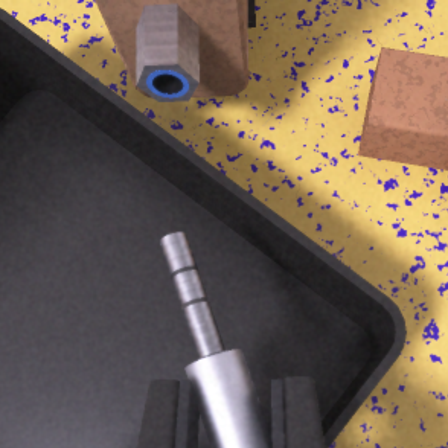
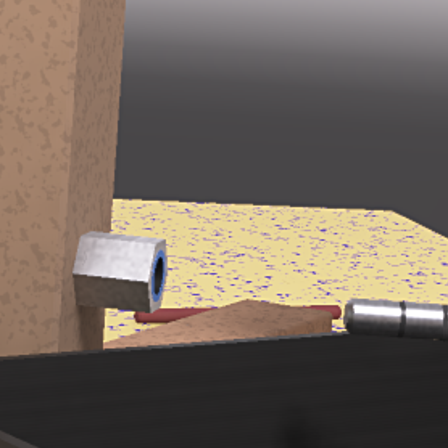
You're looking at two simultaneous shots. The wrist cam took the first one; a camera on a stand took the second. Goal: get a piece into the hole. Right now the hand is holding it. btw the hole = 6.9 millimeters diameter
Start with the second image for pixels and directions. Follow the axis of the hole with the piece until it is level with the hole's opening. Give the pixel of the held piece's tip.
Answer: (157, 294)
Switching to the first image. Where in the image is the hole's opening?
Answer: (167, 84)
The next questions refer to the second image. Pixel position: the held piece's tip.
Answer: (345, 315)
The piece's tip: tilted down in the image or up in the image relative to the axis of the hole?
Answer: down
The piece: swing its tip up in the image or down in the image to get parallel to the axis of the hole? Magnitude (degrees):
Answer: up, 2 degrees
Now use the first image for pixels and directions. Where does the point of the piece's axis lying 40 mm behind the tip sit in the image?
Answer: (227, 402)
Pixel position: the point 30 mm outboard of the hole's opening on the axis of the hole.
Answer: (168, 212)
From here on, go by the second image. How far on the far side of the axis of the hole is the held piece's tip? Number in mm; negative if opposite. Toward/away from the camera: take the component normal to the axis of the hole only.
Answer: 0.5
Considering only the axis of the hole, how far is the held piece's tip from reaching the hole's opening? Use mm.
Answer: 34.0 mm
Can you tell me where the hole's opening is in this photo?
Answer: (158, 275)
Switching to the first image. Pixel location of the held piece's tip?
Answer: (171, 235)
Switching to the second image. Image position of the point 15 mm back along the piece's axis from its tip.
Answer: (431, 321)
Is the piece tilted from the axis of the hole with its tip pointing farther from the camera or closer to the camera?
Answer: closer
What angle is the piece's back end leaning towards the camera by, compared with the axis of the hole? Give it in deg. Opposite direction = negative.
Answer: -18
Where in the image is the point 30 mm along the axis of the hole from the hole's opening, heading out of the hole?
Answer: (324, 294)
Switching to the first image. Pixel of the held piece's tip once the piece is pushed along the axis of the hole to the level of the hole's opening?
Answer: (171, 93)
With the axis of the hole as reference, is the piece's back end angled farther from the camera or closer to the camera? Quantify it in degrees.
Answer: closer, 3 degrees
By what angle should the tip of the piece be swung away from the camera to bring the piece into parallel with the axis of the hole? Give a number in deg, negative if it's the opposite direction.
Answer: -3
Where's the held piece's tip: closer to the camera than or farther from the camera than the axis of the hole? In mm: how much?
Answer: farther, 3.2 mm
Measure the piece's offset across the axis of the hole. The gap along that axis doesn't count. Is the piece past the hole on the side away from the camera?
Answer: Yes
